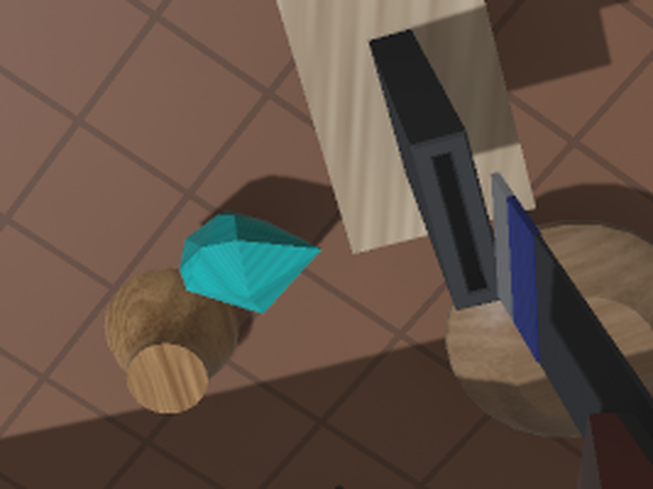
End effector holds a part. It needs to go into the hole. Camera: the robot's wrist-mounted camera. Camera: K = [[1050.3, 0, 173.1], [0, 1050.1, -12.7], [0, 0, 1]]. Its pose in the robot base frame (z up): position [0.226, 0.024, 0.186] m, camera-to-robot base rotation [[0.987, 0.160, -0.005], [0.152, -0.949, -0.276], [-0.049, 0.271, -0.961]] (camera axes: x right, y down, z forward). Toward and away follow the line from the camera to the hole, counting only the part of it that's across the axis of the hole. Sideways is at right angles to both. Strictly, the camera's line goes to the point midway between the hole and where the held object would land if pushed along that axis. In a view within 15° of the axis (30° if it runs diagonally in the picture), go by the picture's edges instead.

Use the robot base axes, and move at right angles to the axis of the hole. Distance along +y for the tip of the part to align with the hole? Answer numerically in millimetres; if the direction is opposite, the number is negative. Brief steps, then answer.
Move right ≈ -3.1 mm, along [0.82, 0.58, 0.00]
Move to the far side ≈ 3.1 mm, along [0.58, -0.82, 0.00]
y: -3.1 × 0.58 + 3.1 × -0.82 = -4.3 mm
Final answer: -4.3

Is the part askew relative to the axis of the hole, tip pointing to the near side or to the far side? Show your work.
If it were straight, the part would be seen about 32° from end-on
It's seen about 45° from end-on
Its tail end leans 45 - 32 = 13° to the far side, so its tip points to the near side
Final answer: near side

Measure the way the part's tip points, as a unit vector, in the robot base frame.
[-0.20, 0.14, -0.97]

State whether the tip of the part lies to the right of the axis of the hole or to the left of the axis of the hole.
right

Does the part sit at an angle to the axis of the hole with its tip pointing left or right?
left

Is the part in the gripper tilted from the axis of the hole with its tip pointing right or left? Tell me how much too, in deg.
left, 5 degrees

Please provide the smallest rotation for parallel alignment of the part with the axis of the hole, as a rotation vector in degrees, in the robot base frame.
[-8, -11, 0]

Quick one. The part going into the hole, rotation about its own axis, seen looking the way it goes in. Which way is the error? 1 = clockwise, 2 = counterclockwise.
1

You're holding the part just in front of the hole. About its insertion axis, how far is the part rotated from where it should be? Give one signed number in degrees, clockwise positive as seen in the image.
+7°

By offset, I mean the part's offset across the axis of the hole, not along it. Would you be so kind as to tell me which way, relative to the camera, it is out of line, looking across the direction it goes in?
Toward the camera

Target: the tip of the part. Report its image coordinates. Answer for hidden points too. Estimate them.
[498, 236]

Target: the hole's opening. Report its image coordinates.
[461, 224]

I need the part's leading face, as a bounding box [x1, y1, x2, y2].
[490, 171, 505, 296]

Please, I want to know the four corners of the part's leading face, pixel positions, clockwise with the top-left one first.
[490, 173], [498, 171], [505, 294], [498, 296]

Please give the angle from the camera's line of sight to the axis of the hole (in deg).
31 degrees

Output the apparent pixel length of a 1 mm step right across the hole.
8.6

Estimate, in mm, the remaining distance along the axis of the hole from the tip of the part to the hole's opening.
10.1 mm

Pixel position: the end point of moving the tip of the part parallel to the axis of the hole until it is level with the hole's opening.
[476, 192]

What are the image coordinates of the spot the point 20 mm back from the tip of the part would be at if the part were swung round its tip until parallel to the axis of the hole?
[554, 348]
